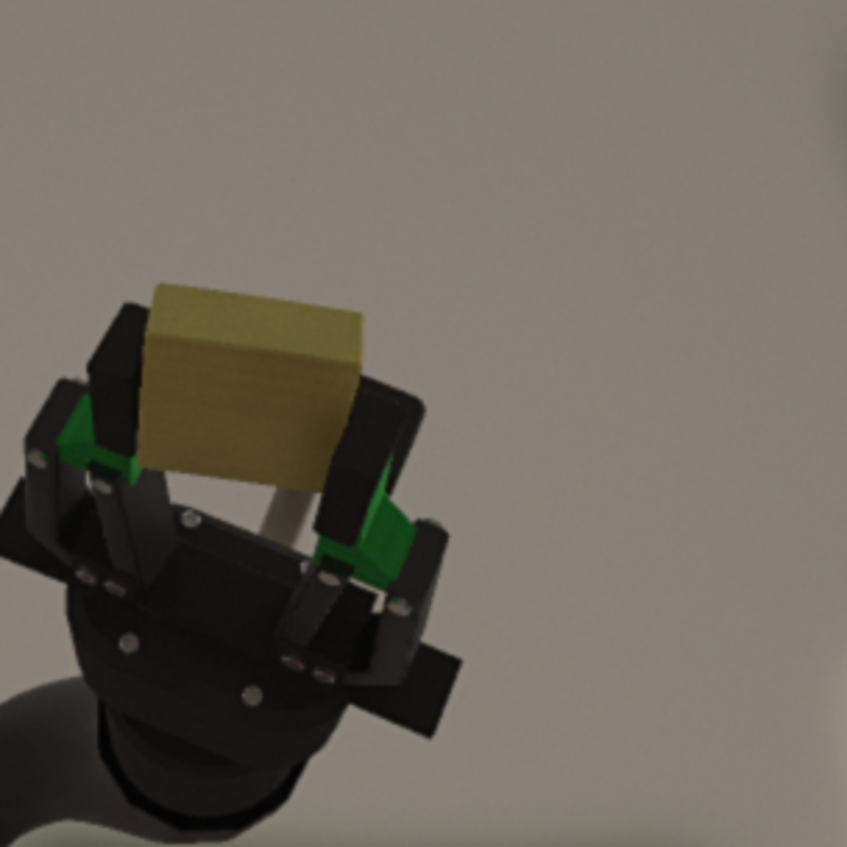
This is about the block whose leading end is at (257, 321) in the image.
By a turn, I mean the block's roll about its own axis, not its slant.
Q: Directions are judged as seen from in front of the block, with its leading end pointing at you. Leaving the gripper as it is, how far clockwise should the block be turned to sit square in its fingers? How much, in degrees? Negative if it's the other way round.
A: +17

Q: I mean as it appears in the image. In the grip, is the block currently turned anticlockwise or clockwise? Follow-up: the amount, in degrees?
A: Anticlockwise, 17°
